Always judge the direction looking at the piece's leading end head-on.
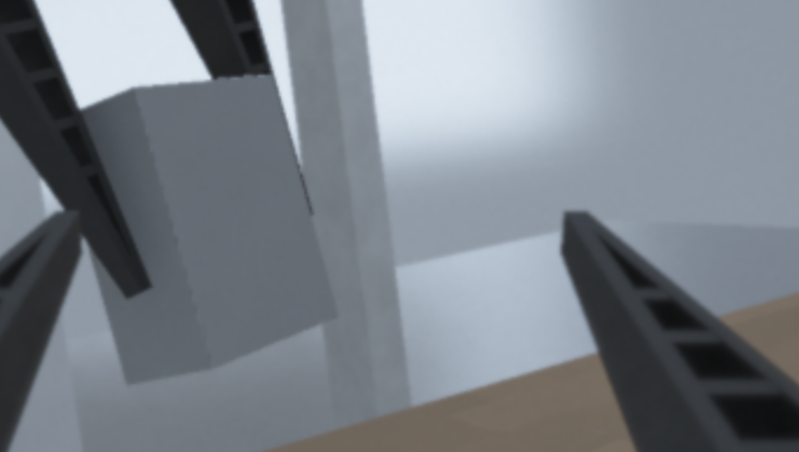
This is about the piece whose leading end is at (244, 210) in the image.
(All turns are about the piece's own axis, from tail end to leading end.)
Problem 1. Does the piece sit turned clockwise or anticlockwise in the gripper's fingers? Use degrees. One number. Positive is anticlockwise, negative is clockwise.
-6
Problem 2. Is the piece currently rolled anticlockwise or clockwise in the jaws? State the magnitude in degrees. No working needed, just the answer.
Clockwise, 6°
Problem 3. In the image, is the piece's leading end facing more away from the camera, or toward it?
Toward
